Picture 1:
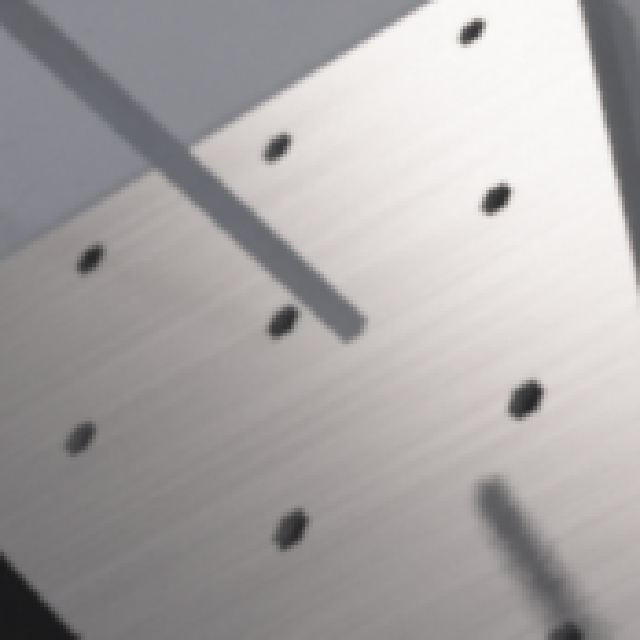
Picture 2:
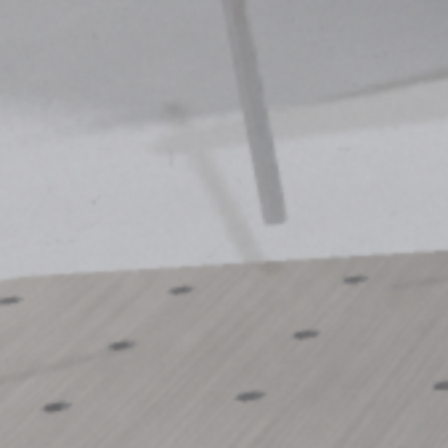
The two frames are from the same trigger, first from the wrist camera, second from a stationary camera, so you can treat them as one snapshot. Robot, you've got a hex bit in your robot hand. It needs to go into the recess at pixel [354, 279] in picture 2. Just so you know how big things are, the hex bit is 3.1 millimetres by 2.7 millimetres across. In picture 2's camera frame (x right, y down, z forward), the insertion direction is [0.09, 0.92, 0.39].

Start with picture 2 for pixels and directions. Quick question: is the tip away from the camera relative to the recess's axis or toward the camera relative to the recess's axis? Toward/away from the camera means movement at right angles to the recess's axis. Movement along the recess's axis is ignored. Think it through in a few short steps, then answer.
Picture 2: tip at [276, 222], recess at [354, 279]
Picture 1: tip at [354, 329], recess at [525, 399]
Let g be the gap along the axis, d the offset away from picture 2's camera, and s the offset to the right in picture 2
s ≈ -8.8 mm
In picture 2 it looks 8.6 mm out along the axis: 0.97 g + 0.25 d = 8.6
In picture 1 it looks 5.3 mm across the axis (down is positive): -0.98 d + 0.2 s = 5.3
Solving: g = 10.7 mm, d = -7.2 mm
Answer: toward
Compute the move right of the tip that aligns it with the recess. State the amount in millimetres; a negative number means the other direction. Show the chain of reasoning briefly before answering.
Tip at [276, 222], recess at [354, 279]
Gap along the axis ≈ 10.8 mm
Pushed straight in, it lands at [289, 303]
Its miss has a component of 68.1 px left
Scale that way ≈ 7.74 px/mm
Offset = 68.1 / 7.74 = 8.8 mm
Answer: +8.8
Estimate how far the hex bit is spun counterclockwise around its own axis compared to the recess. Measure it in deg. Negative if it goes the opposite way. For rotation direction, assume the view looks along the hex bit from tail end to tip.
+1
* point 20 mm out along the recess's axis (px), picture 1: [385, 272]
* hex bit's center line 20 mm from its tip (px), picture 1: [207, 192]
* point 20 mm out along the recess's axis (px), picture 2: [331, 131]
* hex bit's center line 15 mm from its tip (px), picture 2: [254, 107]
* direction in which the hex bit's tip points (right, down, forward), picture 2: [0.12, 0.92, 0.37]
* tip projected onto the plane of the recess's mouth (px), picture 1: [427, 393]
